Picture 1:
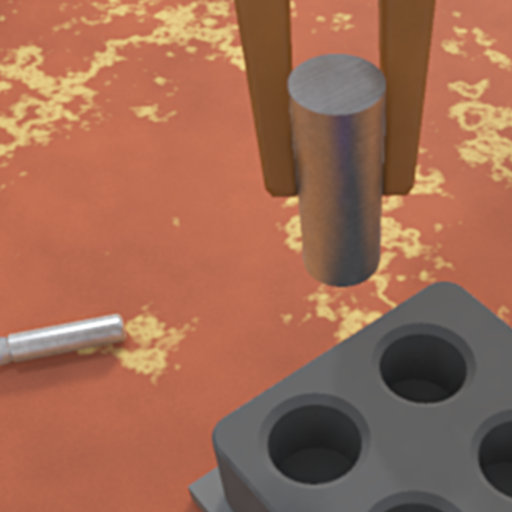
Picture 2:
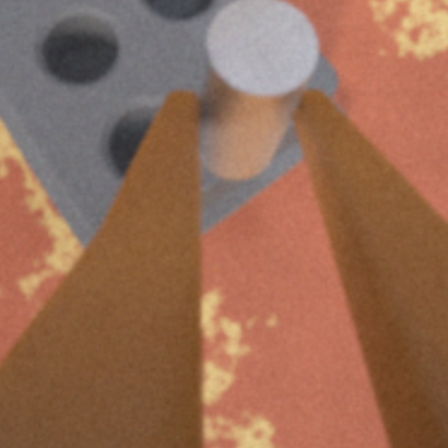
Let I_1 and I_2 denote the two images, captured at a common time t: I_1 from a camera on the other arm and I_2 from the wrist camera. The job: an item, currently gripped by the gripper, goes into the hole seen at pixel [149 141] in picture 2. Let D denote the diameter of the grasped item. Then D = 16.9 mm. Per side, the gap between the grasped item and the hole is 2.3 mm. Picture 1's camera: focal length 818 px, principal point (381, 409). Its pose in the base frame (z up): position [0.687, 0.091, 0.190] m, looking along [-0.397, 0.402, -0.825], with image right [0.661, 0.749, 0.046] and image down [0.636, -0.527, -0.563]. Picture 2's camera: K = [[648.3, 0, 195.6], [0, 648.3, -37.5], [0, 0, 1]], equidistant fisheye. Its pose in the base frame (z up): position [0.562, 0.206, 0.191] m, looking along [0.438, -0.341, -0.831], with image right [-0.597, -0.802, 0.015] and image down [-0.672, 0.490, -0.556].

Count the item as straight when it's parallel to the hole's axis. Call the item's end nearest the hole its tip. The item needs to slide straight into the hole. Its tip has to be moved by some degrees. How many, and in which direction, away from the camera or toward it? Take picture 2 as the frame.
2 degrees, away from the camera.

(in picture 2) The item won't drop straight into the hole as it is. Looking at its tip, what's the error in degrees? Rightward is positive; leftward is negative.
-2°

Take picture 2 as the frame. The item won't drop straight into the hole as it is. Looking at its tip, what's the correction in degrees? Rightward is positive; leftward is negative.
+2°

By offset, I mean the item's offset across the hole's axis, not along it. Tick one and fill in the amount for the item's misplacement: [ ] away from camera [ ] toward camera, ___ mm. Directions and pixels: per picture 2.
Toward camera, 9 mm

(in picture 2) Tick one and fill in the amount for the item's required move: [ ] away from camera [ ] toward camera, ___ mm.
Away from camera, 9 mm
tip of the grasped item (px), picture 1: (341, 257)
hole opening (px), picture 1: (423, 363)
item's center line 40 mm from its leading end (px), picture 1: (337, 100)
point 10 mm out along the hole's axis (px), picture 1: (427, 336)
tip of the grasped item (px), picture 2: (235, 141)
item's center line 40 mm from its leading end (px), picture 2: (260, 54)
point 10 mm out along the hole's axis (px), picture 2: (147, 129)
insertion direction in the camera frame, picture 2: [-0.01, 0.56, 0.83]
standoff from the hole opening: 27 mm
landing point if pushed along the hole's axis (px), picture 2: (227, 175)
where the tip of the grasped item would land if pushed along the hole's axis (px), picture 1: (341, 337)

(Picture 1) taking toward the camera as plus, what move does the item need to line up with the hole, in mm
+6 mm
